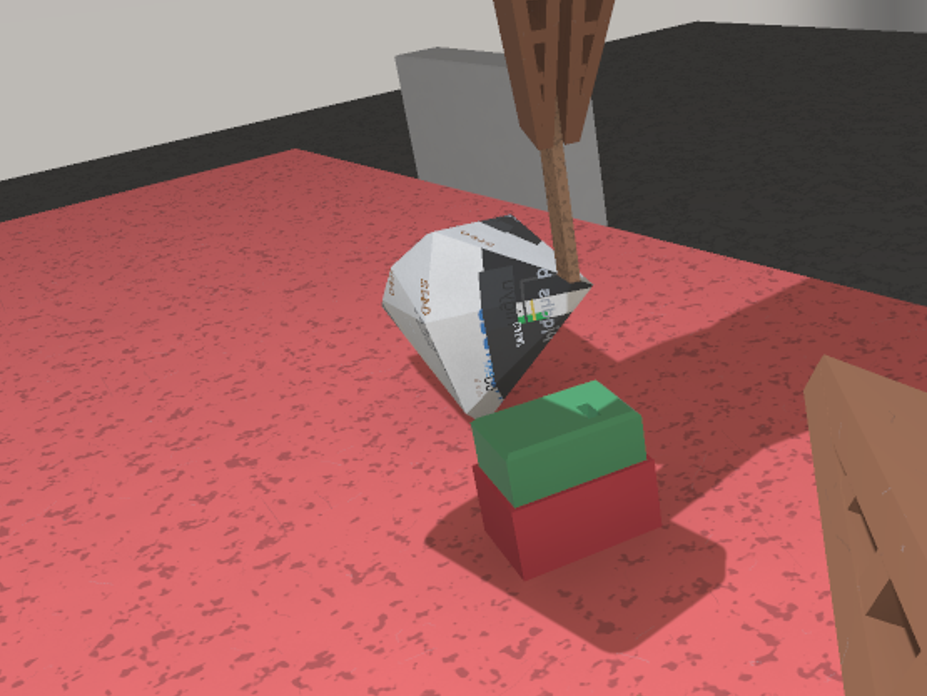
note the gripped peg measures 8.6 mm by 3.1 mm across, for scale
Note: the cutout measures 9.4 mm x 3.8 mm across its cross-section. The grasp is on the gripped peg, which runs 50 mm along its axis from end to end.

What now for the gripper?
It's lined up and straight, so slide it straight in.

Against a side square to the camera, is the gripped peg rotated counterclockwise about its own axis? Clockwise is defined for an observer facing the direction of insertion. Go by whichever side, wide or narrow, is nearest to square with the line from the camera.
yes

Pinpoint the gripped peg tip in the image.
(568, 277)

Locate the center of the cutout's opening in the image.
(588, 409)

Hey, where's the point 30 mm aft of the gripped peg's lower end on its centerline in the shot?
(554, 169)

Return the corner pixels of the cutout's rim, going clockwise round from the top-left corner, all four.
(575, 406), (587, 402), (601, 413), (589, 418)

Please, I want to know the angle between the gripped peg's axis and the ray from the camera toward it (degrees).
70 degrees

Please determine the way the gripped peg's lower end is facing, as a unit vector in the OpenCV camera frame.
[0.08, 0.91, 0.42]

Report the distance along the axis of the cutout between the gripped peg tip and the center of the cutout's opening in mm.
40 mm

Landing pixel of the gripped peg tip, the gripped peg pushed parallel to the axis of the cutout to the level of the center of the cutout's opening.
(587, 409)

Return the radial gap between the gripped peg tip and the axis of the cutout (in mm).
0 mm
